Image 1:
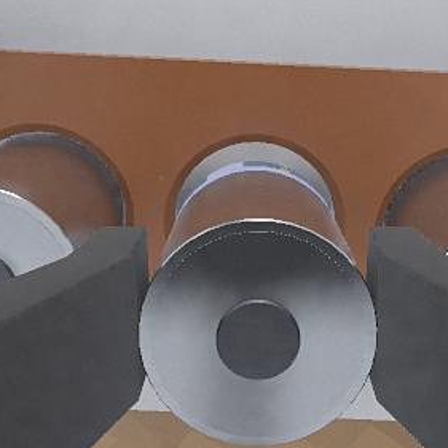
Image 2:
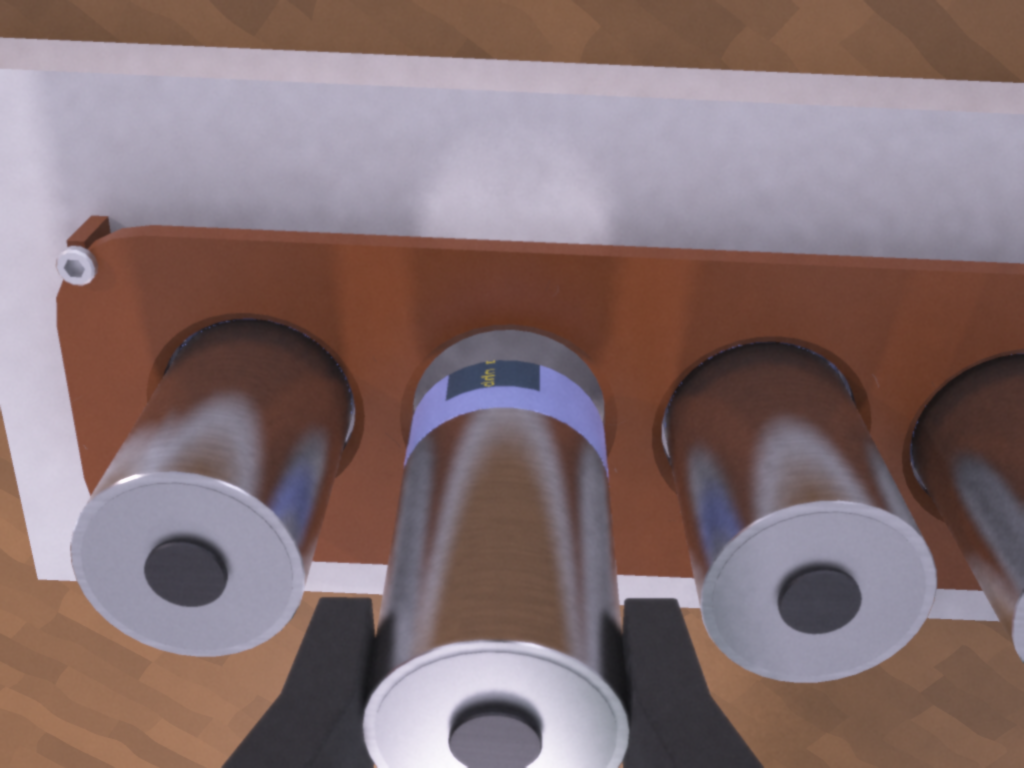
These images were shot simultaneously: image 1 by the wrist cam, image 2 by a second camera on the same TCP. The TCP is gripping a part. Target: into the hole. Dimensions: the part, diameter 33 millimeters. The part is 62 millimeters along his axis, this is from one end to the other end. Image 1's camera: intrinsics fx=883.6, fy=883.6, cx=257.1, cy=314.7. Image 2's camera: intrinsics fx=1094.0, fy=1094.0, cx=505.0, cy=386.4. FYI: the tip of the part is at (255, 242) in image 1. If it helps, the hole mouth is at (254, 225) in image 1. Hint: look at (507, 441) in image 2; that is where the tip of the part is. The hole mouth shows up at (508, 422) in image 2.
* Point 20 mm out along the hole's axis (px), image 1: (254, 253)
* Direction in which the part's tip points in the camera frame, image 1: [-0.01, -0.29, 0.96]
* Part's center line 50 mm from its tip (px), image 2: (498, 668)
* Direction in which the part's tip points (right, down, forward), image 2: [0.02, -0.55, 0.83]
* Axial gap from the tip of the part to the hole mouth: 0.84 cm
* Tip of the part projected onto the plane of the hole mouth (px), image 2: (507, 416)
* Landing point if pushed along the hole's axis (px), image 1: (254, 231)
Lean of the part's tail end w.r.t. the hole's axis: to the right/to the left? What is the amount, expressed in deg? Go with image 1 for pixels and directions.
0°
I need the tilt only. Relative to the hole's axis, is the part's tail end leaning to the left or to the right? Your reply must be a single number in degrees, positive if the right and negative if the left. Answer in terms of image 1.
0
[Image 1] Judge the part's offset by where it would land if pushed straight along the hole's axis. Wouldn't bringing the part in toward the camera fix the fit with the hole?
Yes
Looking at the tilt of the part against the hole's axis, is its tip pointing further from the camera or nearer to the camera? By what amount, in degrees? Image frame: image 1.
Further, 4°
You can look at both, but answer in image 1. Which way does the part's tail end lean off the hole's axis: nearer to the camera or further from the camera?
Nearer
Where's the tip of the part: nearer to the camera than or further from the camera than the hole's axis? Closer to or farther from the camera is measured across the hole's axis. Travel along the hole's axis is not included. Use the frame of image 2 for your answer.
Nearer
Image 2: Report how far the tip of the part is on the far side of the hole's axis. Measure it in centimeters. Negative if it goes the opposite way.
-0.13
